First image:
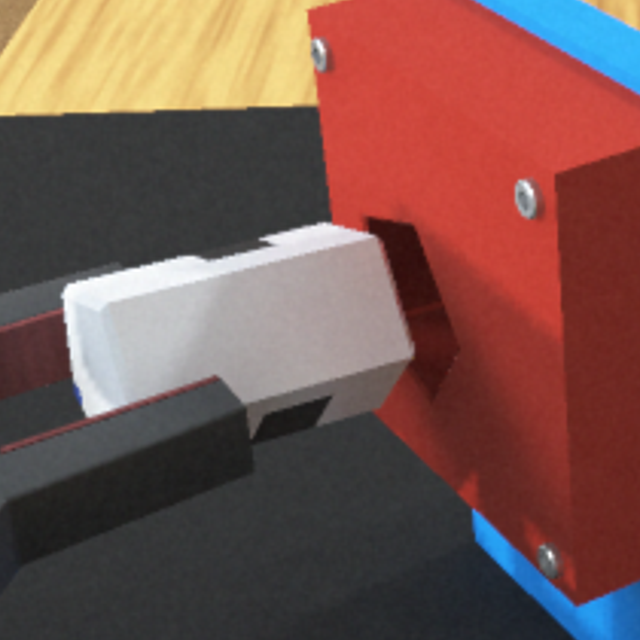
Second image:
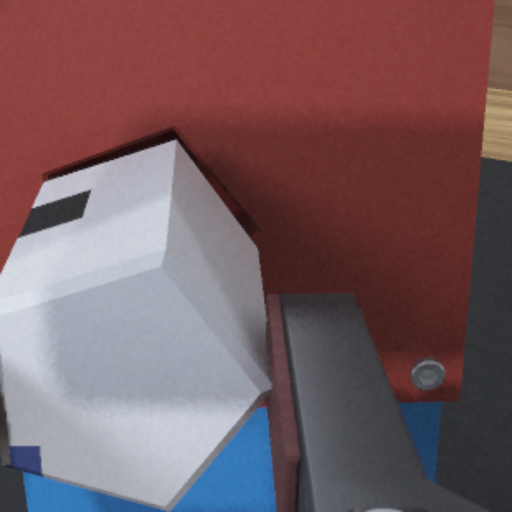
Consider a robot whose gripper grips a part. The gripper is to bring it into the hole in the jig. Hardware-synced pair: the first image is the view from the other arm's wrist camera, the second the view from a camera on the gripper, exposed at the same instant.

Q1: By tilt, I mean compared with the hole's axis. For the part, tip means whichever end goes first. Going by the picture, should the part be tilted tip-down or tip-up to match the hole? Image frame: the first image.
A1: tip-up
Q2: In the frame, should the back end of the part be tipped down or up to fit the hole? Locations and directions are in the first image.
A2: down
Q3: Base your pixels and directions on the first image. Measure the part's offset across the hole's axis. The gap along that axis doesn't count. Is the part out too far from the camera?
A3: No
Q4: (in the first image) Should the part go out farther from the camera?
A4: Yes
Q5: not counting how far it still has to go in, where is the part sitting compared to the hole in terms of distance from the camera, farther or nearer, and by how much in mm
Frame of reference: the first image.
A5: nearer, 0.7 mm
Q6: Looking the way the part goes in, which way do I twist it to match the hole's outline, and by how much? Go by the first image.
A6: Counterclockwise, 2°
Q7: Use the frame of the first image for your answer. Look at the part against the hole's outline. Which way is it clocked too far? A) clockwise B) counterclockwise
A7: A
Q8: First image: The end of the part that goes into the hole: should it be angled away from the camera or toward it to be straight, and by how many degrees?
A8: Toward the camera, 2°
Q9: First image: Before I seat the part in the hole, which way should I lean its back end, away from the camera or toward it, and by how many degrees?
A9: Away from the camera, by 2 degrees.
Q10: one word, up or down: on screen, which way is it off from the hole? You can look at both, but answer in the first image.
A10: up
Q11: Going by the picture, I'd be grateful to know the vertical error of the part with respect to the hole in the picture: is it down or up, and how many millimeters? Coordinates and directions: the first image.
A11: Up, 1.1 mm
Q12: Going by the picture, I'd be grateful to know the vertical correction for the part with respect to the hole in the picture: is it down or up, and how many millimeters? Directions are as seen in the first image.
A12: Down, 1.1 mm
